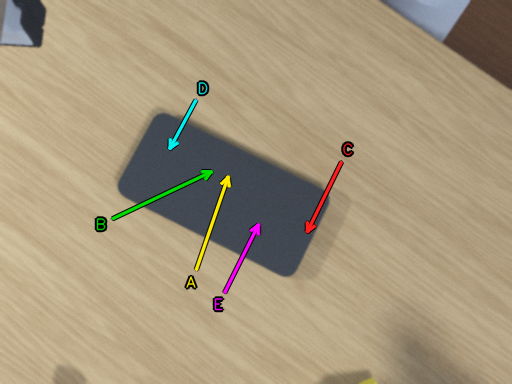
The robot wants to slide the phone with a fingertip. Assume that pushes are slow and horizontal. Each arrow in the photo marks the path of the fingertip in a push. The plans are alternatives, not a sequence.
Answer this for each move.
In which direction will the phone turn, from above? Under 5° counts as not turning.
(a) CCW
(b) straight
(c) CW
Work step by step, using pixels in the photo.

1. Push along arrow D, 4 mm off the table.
Center of mass: (223, 193)
Path: (195, 100) to (170, 148)
Looking along the push, its line passes 50 mm right of the center of mass.
Pushing on the right turns it counterclockwise.
Answer: a

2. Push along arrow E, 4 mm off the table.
Center of mass: (223, 193)
Path: (224, 292) to (258, 225)
Looking along the push, its line passes 32 mm right of the center of mass.
Pushing on the right turns it counterclockwise.
Answer: a
